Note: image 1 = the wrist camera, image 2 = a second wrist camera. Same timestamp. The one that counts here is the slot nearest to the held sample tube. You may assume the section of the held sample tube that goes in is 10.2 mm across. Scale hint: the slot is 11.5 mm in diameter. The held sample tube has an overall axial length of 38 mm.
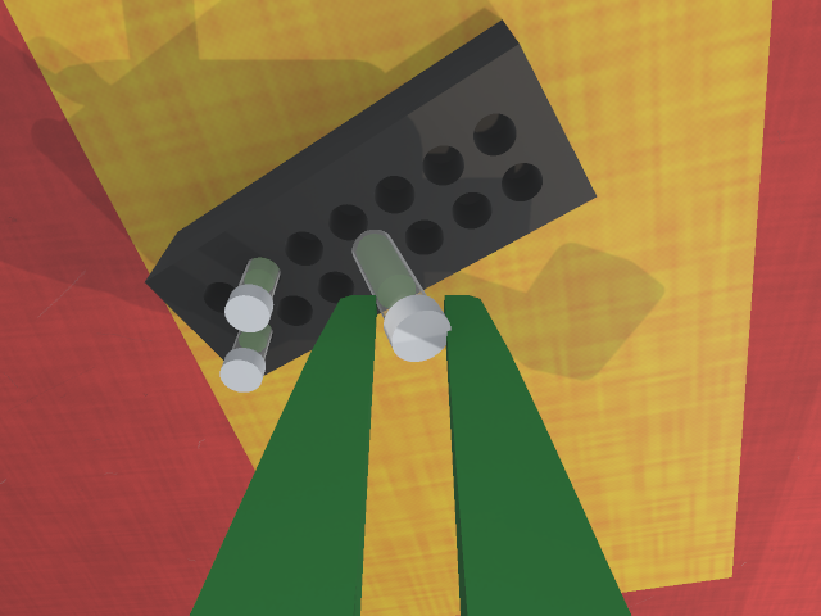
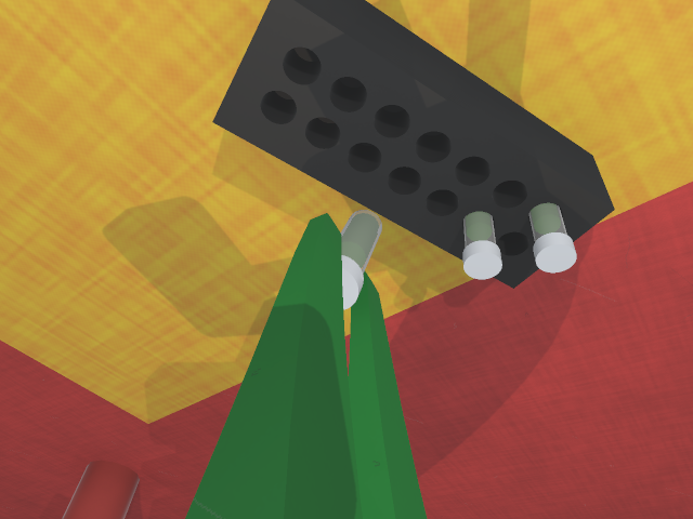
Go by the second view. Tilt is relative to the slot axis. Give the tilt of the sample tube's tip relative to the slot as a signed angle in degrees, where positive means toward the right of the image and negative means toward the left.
+9°

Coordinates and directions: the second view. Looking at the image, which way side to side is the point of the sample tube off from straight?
Right

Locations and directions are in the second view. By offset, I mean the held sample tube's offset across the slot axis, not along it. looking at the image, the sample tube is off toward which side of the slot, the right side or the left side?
the right side

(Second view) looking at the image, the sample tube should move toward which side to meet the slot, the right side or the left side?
the left side

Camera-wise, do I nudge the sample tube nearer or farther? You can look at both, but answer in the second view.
nearer

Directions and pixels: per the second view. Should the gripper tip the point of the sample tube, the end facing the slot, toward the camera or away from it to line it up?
Toward the camera

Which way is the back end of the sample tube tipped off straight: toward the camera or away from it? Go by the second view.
The back end is tipped toward the camera.

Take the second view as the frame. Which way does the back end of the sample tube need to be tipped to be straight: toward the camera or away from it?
The back end needs to be tipped away from the camera.
